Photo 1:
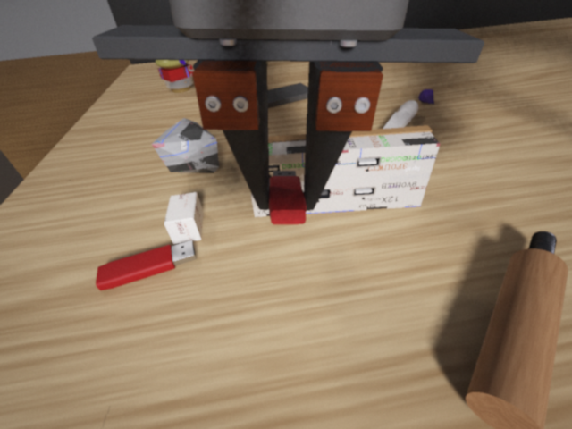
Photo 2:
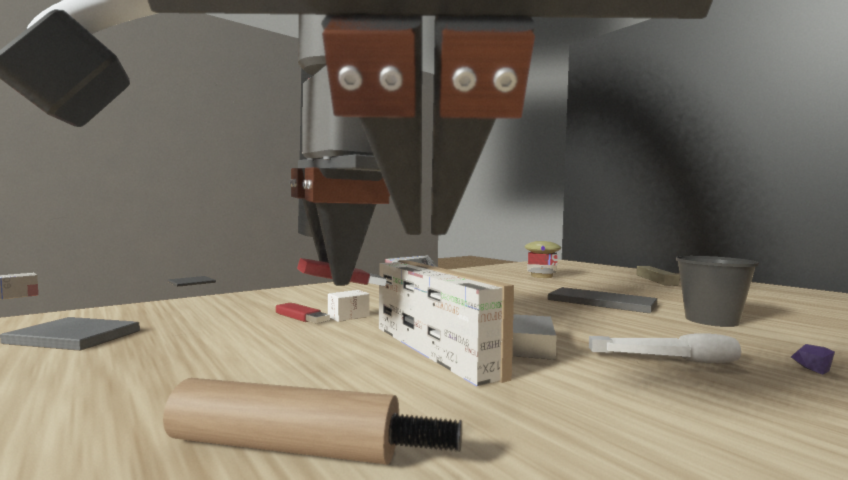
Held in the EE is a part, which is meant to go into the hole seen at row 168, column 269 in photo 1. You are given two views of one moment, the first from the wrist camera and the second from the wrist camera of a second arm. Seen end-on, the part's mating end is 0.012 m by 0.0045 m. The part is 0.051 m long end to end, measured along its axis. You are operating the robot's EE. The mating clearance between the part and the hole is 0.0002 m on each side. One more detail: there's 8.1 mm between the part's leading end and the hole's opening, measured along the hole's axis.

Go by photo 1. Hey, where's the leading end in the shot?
[284, 174]
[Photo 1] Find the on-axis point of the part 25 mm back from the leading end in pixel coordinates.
[285, 192]
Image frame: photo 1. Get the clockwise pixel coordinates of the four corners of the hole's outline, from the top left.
[257, 166], [279, 164], [280, 171], [258, 173]
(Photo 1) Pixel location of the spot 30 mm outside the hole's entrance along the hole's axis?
[268, 201]
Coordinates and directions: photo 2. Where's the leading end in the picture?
[381, 280]
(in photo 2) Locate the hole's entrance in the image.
[387, 279]
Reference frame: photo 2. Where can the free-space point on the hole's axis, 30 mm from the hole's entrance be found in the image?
[343, 282]
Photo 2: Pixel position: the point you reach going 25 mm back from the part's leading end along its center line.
[344, 273]
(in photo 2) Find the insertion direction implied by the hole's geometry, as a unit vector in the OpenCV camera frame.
[0.86, -0.03, 0.51]
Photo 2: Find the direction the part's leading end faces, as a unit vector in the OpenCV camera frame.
[0.82, 0.21, 0.54]
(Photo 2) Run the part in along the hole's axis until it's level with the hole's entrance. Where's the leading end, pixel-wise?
[393, 279]
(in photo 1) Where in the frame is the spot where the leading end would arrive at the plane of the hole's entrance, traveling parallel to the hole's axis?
[283, 166]
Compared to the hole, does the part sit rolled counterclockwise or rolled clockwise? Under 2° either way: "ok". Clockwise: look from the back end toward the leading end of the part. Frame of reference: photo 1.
Clockwise
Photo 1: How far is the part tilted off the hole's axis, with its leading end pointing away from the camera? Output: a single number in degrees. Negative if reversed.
+14
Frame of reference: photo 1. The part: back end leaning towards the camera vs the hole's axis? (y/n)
Yes
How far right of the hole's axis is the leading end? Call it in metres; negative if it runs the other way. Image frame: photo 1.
+0.0085
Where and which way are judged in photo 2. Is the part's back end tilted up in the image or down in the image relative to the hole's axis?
Up
